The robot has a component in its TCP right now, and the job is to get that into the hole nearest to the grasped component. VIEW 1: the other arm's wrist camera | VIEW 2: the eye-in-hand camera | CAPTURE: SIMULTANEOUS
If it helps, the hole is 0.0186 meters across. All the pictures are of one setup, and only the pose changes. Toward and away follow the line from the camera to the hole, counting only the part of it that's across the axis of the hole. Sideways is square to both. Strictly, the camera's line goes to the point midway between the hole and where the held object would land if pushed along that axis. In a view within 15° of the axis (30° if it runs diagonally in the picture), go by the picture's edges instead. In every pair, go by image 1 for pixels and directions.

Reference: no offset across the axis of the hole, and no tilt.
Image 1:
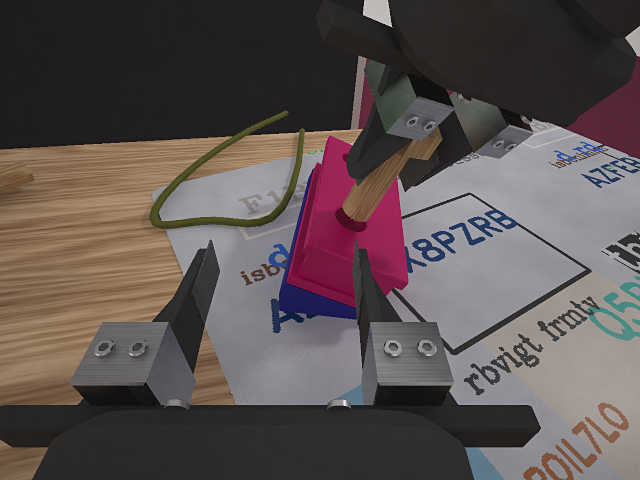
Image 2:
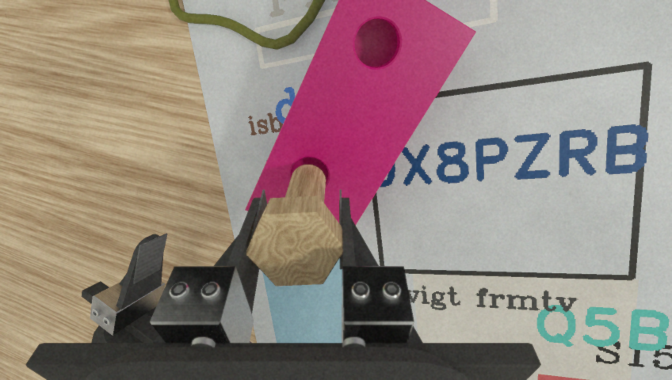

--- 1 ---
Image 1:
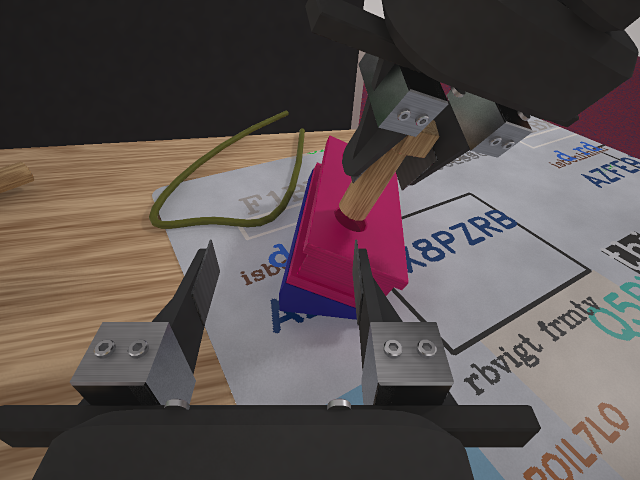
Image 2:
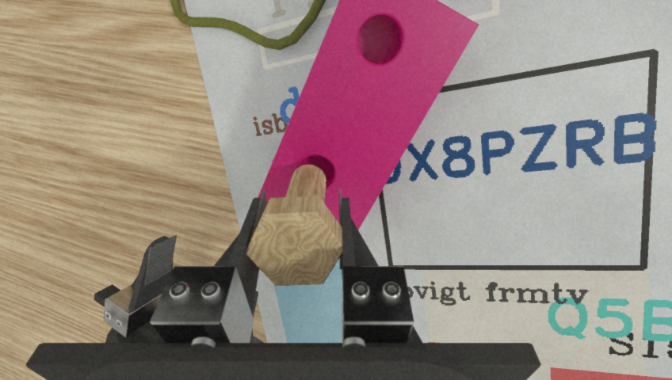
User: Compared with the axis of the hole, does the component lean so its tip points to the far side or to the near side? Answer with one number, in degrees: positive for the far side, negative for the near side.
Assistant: 0
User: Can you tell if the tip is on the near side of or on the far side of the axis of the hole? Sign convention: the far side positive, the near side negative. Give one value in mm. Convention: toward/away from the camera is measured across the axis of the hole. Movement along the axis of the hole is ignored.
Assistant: -2.3
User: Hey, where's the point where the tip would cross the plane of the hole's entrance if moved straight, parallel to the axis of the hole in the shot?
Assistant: (347, 219)

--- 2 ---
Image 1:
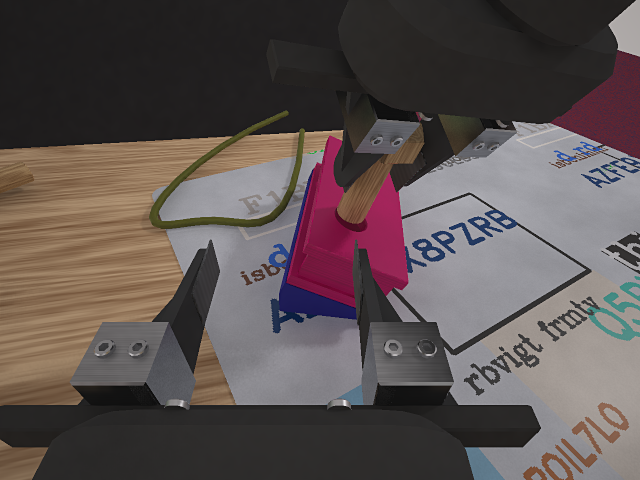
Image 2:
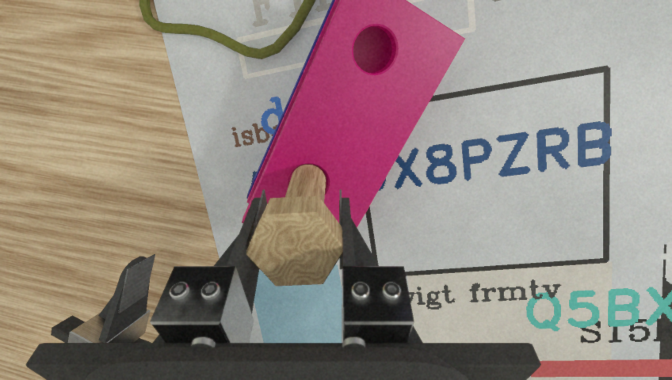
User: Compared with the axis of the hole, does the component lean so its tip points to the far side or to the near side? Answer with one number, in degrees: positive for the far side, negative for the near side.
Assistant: +7
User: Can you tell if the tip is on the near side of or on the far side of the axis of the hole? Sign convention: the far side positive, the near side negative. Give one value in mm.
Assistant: +1.5
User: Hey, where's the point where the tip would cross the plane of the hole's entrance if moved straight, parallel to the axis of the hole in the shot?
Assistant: (349, 215)

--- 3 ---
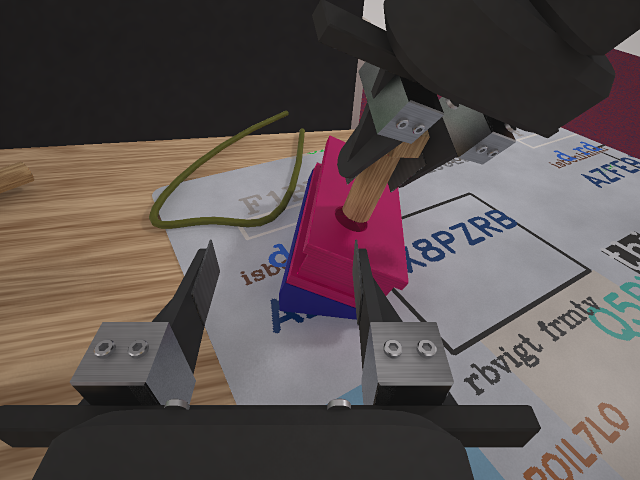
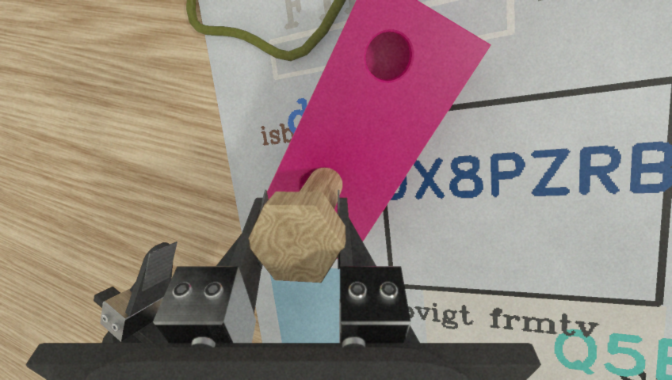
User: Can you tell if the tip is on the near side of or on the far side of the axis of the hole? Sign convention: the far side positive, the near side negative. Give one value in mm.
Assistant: +4.8
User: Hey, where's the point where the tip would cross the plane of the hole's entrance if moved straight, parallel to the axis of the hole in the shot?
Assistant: (354, 215)

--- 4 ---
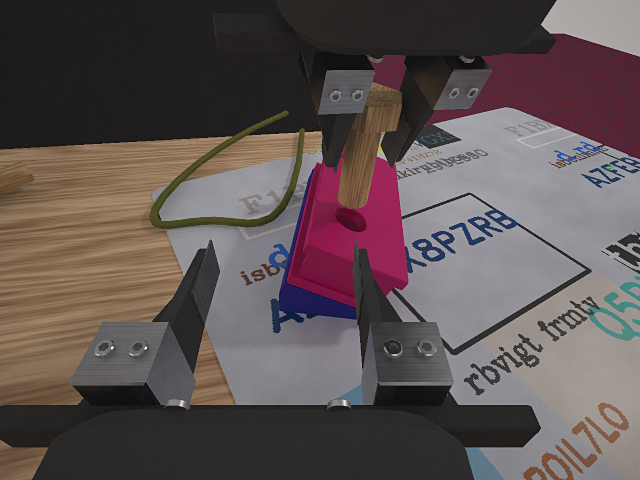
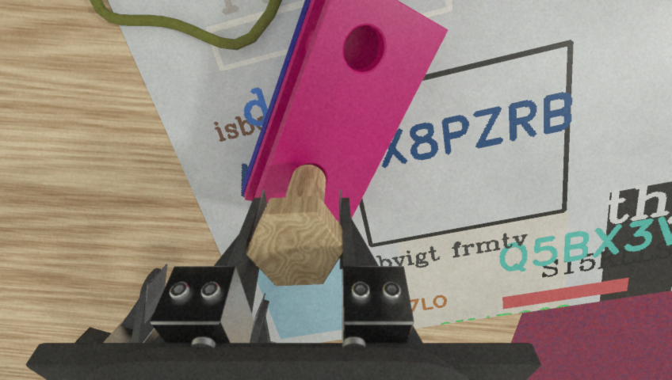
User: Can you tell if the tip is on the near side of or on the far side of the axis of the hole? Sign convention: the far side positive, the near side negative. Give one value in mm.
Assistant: +3.0
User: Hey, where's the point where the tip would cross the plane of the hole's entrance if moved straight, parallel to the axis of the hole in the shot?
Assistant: (345, 211)

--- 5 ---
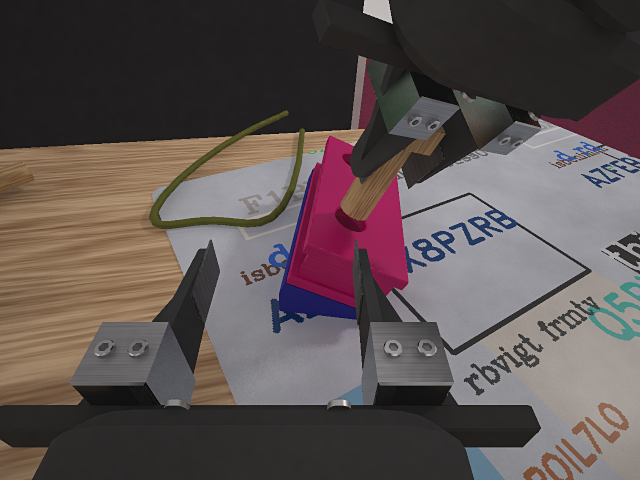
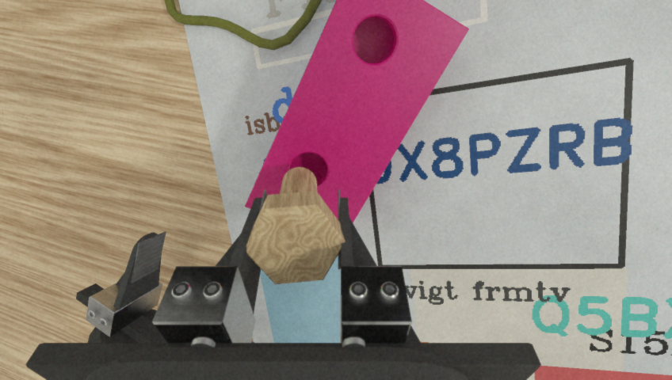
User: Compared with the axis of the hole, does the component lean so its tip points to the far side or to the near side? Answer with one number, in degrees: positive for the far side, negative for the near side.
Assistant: -3
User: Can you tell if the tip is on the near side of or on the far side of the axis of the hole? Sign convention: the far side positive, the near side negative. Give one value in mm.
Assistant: -4.8
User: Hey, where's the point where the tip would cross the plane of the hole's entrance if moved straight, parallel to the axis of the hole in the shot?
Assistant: (346, 221)
